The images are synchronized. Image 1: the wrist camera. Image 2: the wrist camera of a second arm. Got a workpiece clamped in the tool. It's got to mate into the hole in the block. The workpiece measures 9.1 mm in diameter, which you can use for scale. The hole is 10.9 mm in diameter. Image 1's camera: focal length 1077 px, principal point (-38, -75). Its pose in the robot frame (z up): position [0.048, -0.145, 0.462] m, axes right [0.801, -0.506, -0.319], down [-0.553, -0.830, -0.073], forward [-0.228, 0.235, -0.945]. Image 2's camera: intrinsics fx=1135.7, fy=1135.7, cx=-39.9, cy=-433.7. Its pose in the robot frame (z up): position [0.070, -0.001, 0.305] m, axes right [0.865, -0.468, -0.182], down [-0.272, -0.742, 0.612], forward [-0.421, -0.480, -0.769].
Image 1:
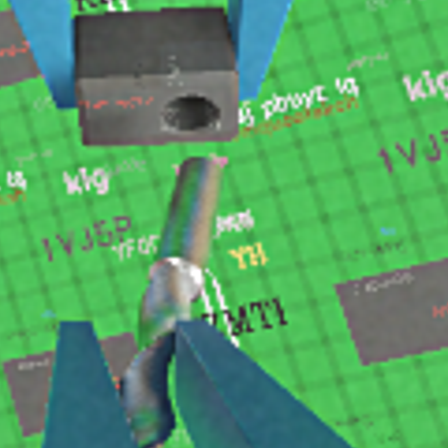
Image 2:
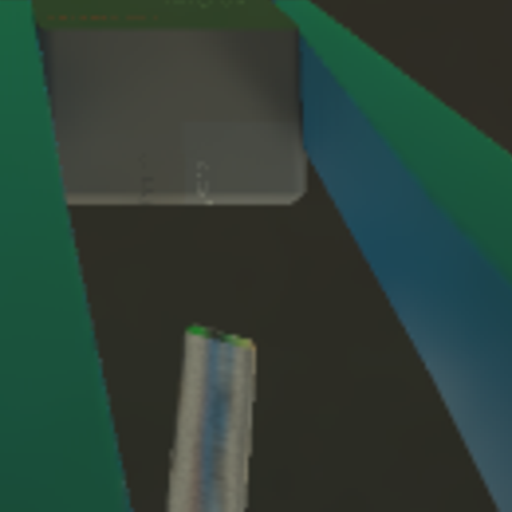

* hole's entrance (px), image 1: (189, 116)
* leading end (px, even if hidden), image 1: (201, 174)
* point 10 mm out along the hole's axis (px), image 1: (195, 154)
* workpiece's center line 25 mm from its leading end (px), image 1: (184, 246)
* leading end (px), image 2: (221, 332)
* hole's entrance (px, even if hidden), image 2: (208, 176)
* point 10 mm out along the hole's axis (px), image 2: (211, 256)
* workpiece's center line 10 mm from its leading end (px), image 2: (212, 427)
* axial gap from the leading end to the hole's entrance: 17.7 mm
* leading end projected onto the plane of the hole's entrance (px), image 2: (216, 185)
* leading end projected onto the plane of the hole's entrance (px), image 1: (191, 106)
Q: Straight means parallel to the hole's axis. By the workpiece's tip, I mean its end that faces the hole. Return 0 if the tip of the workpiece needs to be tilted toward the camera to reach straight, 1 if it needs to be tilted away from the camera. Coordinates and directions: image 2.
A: 0
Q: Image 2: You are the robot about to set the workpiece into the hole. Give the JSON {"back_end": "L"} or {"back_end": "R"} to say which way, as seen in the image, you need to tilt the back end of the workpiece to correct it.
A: {"back_end": "R"}
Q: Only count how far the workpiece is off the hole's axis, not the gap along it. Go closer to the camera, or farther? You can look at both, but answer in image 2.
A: Farther.
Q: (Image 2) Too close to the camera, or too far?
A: Too close.
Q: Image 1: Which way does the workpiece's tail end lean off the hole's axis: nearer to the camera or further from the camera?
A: nearer
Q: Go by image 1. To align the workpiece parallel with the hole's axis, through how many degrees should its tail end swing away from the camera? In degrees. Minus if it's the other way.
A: 23.3
